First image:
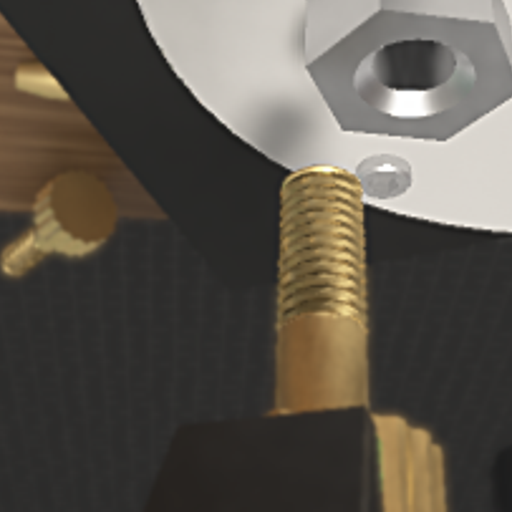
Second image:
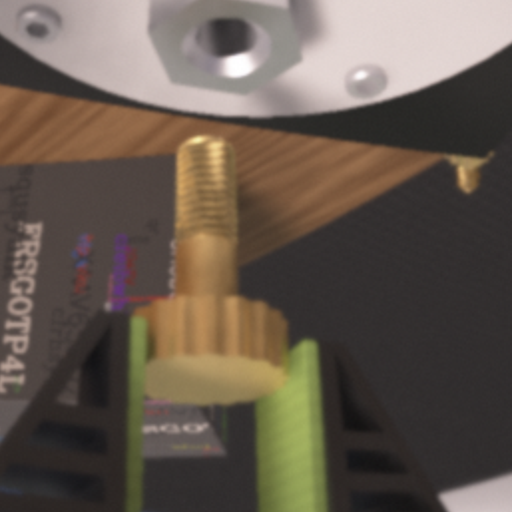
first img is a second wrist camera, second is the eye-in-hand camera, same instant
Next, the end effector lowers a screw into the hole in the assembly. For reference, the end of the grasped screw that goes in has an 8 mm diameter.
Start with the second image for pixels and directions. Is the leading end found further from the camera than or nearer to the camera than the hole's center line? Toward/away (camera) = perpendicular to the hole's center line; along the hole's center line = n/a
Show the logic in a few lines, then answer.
The second image: leading end at (206, 151), hole at (226, 47)
The first image: leading end at (321, 187), hole at (414, 79)
Let g be the gap along the axis, d the offset away from the second image's camera, and s the offset to the right in the second image
s ≈ -3.0 mm
In the second image it looks 14.1 mm out along the axis: 0.75 g + 0.66 d + 0.01 s = 14.1
In the first image it looks -9.5 mm across the axis (right is positive): -0.86 d + 0.5 s = -9.5
Solving: g = 10.7 mm, d = 9.3 mm
Answer: Further
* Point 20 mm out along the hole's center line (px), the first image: (427, 256)
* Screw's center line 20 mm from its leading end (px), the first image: (322, 389)
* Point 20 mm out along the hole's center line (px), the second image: (229, 172)
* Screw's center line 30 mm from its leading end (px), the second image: (206, 359)
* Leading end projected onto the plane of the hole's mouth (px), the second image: (206, 90)
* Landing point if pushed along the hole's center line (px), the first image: (321, 98)
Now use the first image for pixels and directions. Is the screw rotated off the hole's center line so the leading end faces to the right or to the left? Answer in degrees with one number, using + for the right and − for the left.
0
